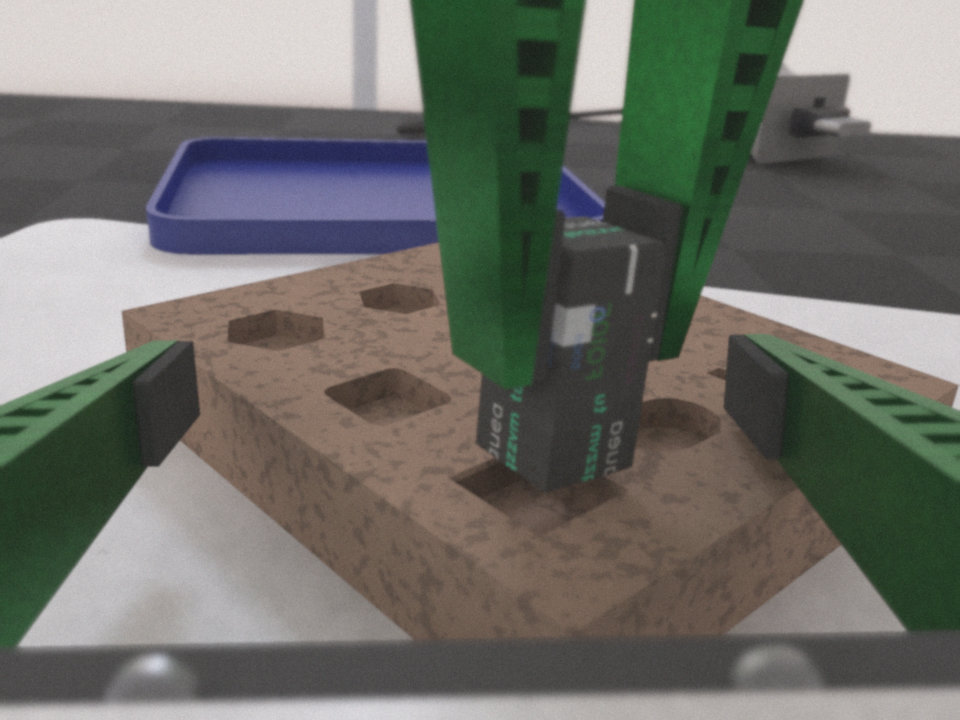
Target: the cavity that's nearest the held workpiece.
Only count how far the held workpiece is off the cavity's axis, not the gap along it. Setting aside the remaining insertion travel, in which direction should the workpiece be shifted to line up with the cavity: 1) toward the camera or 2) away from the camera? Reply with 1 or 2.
1
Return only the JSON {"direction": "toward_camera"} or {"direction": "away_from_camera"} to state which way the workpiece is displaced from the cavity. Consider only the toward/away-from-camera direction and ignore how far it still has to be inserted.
{"direction": "away_from_camera"}
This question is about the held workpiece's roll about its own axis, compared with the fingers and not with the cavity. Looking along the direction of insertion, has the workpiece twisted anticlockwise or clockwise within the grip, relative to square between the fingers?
anticlockwise
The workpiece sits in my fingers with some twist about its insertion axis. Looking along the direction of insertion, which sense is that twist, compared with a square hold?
Counterclockwise
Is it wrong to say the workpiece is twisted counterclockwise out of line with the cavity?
Yes
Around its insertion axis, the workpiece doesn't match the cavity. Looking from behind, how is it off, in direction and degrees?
Clockwise by 7.3°
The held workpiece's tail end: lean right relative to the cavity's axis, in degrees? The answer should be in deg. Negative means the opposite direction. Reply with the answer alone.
1.3
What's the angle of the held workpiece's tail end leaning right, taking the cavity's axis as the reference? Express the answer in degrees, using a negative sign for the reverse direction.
1.3
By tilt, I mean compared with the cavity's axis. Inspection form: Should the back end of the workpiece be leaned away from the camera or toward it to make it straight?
The back end should be leaned 3.4° toward the camera.
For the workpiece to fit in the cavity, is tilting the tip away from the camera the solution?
Yes
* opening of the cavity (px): (538, 483)
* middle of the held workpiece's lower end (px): (552, 458)
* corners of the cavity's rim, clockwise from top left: (454, 478), (537, 442), (622, 489), (539, 532)
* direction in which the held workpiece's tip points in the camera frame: [-0.08, 0.93, 0.36]
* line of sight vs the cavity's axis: 58.3°
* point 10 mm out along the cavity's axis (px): (544, 420)
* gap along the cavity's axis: 2.9 mm
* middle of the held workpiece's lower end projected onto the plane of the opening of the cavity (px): (550, 475)
